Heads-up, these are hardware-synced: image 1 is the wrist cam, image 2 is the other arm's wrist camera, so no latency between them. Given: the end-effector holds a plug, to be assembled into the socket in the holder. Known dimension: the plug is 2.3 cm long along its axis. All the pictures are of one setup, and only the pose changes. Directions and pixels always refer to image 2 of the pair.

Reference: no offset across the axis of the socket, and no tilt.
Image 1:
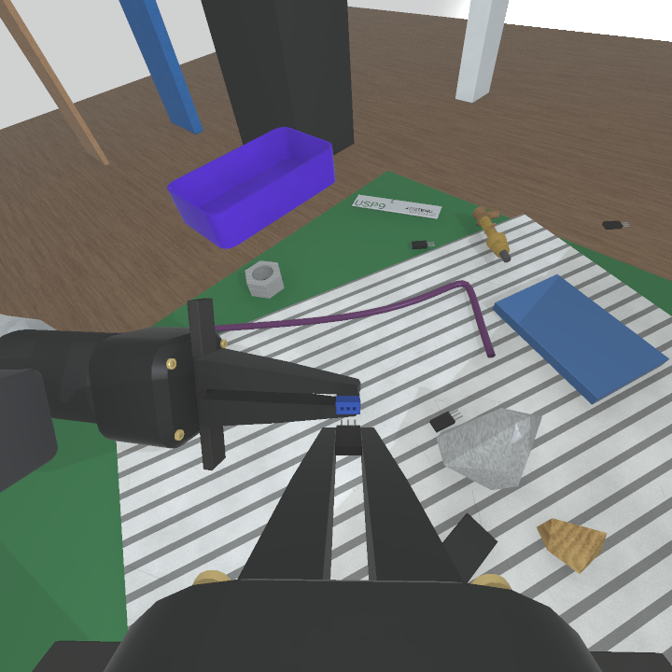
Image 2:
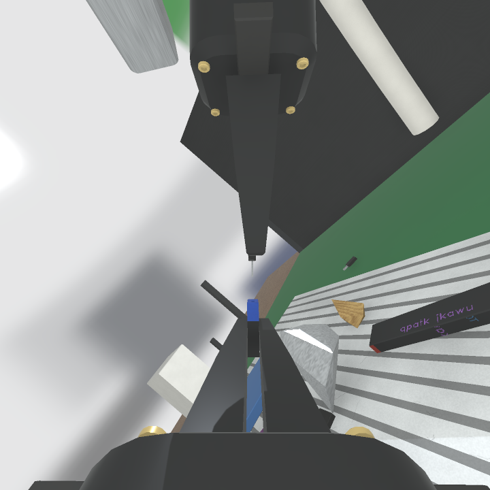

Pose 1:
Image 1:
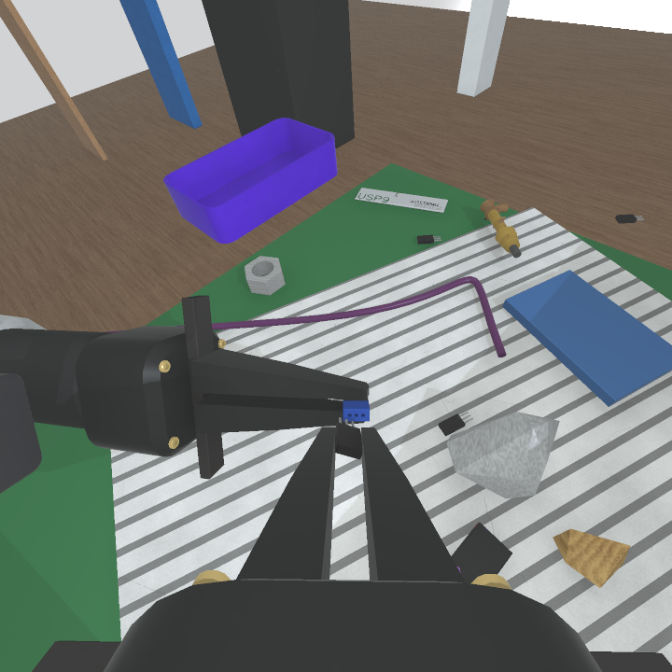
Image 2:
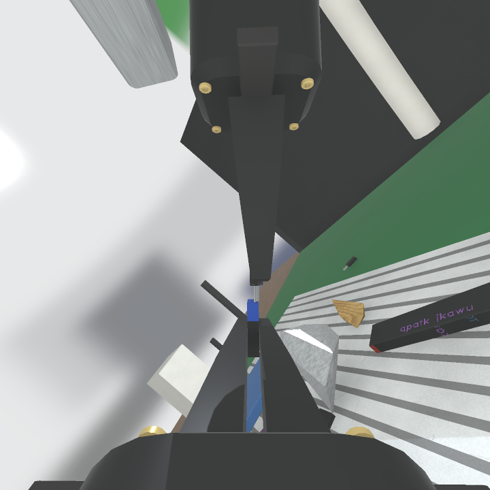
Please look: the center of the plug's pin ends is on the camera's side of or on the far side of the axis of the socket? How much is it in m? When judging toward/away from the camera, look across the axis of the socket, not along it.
Camera's side, 0.0039 m

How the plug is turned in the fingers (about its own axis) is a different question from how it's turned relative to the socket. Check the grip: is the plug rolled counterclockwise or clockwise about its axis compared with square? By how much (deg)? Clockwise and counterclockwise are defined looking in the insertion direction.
Clockwise, 18.8°

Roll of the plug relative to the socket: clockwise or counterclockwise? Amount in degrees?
Clockwise, 18.8°

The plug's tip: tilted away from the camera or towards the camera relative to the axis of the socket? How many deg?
Towards, 2.7°
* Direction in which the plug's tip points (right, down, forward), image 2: [-0.01, 1.00, -0.10]

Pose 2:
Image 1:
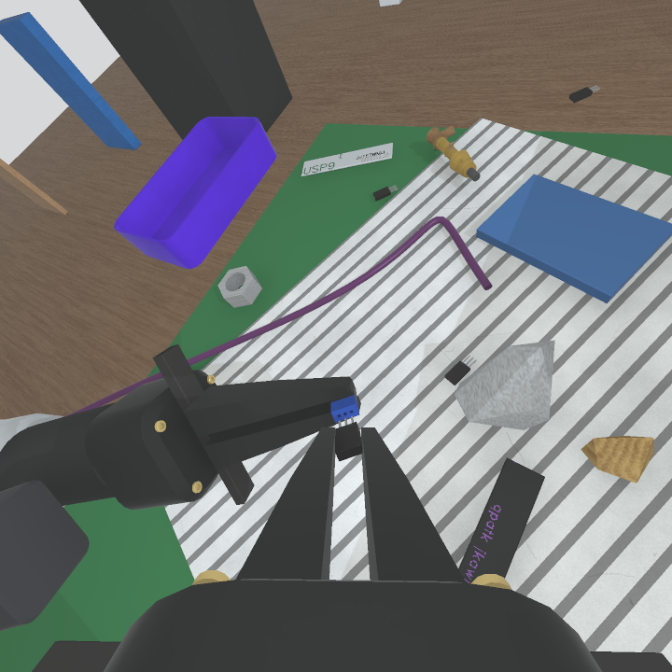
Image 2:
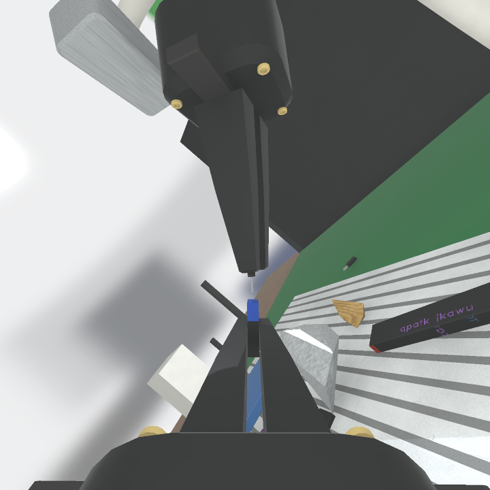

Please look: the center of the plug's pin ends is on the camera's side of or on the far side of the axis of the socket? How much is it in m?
Far side, 0.0001 m

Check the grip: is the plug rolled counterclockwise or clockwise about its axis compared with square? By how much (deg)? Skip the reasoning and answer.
Counterclockwise, 19.2°

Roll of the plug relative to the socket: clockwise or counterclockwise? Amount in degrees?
Clockwise, 0.3°

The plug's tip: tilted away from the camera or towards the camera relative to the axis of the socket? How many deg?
Towards, 2.0°
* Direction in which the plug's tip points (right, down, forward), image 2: [0.05, 0.99, -0.09]

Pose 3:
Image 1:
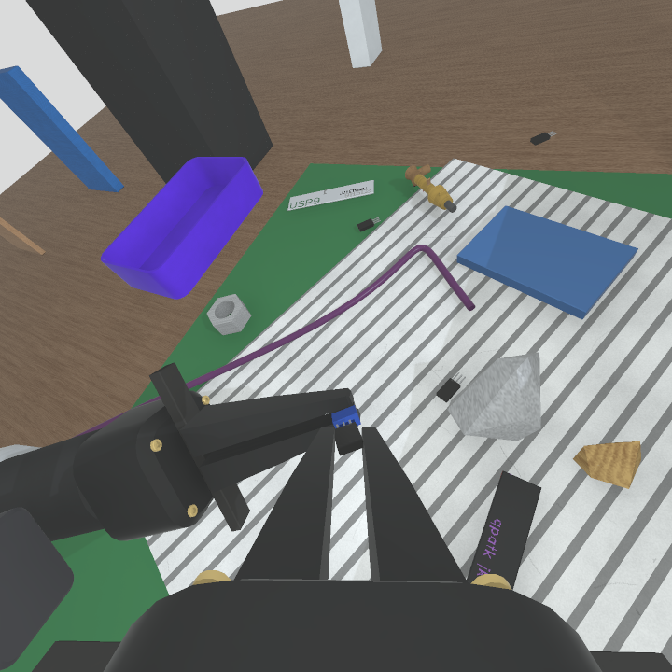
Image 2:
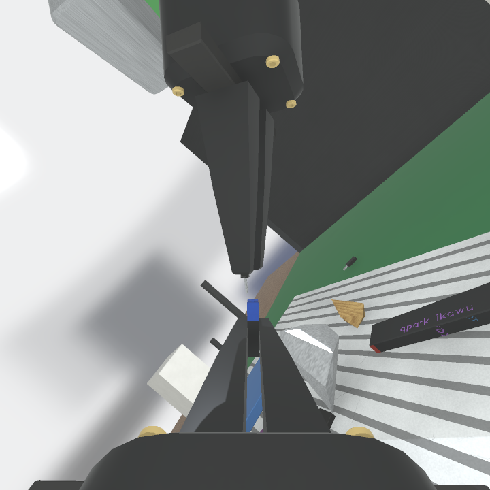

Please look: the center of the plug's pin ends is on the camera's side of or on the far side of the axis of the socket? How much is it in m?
Camera's side, 0.0009 m

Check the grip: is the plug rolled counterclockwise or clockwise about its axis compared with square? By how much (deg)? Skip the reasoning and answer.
Counterclockwise, 17.7°

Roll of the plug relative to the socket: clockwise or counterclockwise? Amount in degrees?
Clockwise, 3.1°

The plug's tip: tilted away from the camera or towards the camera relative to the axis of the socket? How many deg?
Towards, 3.2°
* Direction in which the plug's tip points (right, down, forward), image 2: [0.10, 0.99, -0.11]

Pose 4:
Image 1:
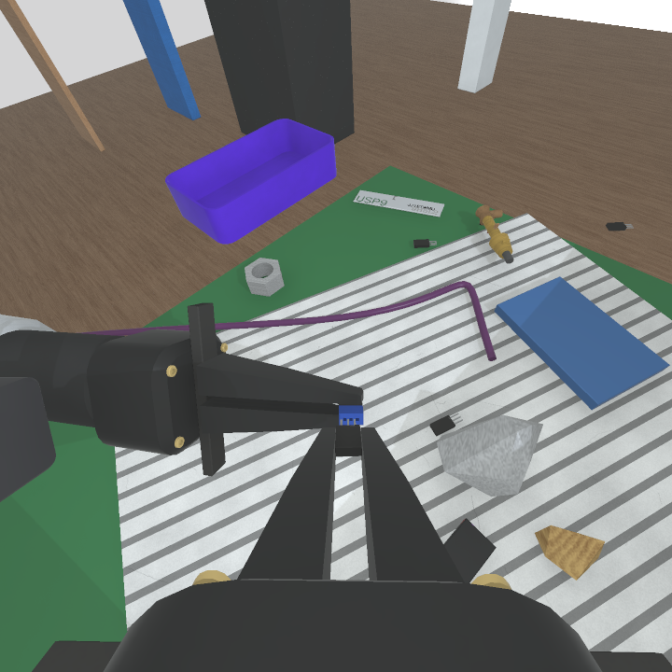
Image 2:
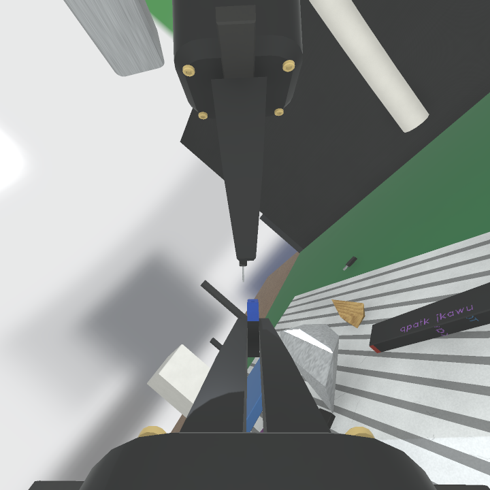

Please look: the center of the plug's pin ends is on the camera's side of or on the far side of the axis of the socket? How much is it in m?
Camera's side, 0.0013 m

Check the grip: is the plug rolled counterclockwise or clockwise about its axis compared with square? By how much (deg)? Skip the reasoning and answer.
Counterclockwise, 1.8°

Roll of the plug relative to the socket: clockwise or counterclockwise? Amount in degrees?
Counterclockwise, 2.7°

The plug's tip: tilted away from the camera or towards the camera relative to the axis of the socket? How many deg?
0.0°
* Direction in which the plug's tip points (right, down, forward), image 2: [0.01, 1.00, -0.05]
